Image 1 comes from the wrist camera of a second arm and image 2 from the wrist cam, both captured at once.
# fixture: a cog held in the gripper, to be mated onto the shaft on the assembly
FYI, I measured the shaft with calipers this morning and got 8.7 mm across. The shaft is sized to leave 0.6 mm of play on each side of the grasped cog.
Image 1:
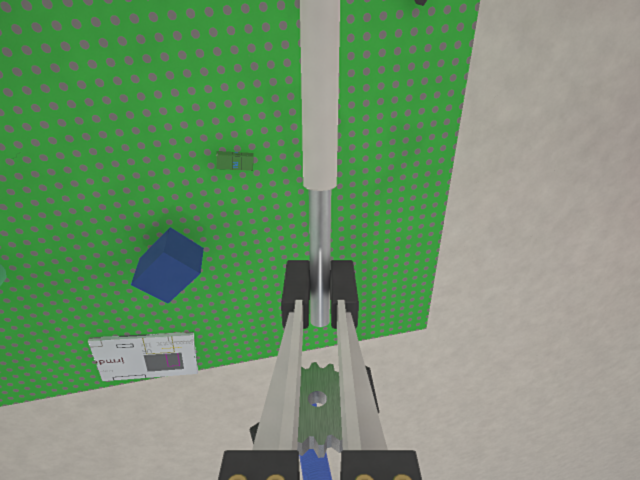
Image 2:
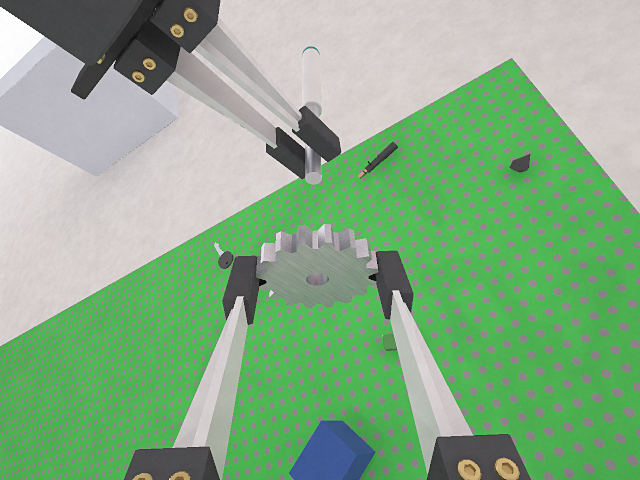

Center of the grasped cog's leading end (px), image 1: (317, 398)
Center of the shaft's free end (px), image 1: (320, 320)
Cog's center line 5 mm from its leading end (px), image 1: (317, 405)
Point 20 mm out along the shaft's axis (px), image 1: (320, 355)
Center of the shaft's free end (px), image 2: (313, 178)
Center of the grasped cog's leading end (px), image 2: (316, 262)
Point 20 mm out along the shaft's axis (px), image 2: (314, 205)
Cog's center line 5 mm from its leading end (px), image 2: (317, 271)
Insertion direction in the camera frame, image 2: [-0.03, -0.78, 0.63]
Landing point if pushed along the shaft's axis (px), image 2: (314, 182)
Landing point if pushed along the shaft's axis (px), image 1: (316, 317)

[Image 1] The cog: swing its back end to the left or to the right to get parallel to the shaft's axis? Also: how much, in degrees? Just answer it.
0°

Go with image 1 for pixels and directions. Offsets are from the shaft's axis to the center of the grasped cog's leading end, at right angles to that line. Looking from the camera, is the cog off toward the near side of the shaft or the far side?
Far side

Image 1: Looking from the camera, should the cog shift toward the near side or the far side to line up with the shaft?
Near side

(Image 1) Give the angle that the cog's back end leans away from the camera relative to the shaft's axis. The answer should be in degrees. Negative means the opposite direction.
1

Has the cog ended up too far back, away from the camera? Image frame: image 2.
Yes

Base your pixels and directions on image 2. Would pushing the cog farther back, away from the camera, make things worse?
Yes
